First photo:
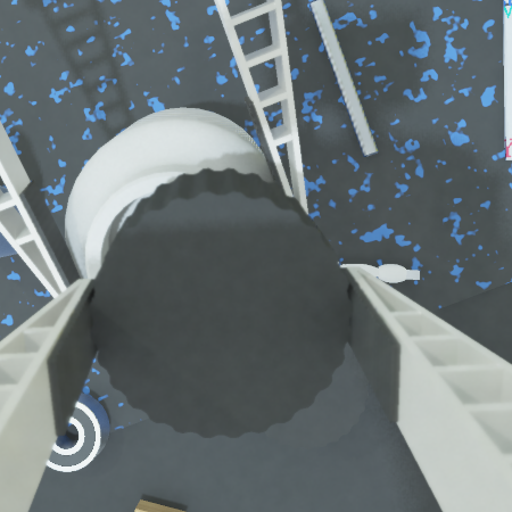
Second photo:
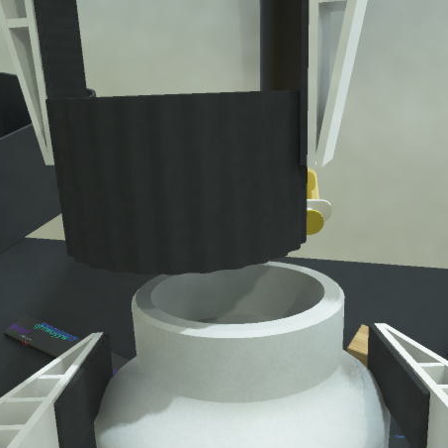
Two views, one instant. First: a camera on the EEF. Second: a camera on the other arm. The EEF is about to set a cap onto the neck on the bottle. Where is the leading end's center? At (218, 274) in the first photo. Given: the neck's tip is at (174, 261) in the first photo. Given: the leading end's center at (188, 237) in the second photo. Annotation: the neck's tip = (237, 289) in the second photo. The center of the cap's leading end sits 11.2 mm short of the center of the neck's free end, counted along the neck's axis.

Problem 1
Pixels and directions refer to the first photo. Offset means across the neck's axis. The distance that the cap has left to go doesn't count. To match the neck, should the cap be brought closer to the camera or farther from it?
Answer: Farther

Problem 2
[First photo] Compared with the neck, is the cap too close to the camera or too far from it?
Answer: Too close
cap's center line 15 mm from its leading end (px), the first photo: (219, 295)
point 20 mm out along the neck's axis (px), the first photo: (169, 287)
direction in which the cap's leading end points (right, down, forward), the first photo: [0.00, -0.26, 0.97]
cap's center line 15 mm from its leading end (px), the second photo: (183, 169)
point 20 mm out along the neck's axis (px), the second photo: (234, 200)
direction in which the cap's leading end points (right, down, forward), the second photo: [0.03, 0.94, 0.35]
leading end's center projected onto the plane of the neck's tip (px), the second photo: (191, 285)
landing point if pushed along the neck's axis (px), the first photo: (217, 261)
